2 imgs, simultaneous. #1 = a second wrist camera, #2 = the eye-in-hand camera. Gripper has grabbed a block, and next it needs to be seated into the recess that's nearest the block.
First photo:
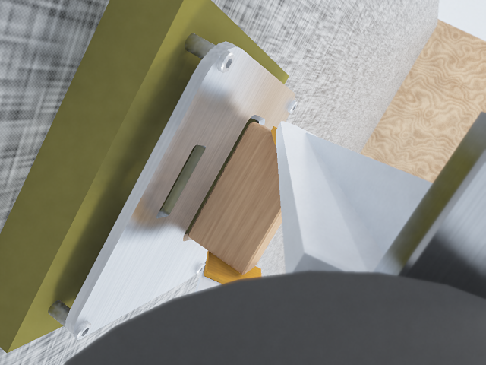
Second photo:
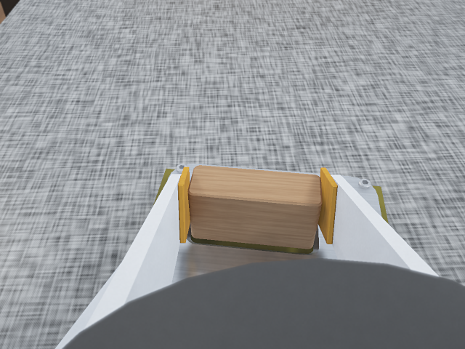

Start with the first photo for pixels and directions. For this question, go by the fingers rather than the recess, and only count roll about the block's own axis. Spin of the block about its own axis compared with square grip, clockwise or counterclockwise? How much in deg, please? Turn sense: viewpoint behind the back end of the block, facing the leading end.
7 degrees clockwise
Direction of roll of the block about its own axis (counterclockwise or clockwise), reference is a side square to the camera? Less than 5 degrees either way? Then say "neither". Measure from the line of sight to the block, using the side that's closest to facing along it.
counterclockwise
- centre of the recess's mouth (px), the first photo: (224, 179)
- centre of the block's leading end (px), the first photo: (225, 179)
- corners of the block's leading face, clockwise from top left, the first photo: (250, 121), (262, 126), (203, 230), (186, 235)
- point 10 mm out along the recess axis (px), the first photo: (245, 192)
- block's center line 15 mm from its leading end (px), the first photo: (256, 199)
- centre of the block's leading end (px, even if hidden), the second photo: (252, 228)
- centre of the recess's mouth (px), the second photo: (252, 228)
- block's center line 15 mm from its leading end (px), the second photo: (254, 204)
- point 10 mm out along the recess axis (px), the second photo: (253, 213)
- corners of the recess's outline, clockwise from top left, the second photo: (196, 207), (313, 218), (314, 251), (188, 239)
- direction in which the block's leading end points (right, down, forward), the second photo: [-0.01, 0.74, 0.68]
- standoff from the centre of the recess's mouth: 0 mm
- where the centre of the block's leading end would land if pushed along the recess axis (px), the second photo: (252, 228)
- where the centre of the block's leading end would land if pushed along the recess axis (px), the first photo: (224, 179)
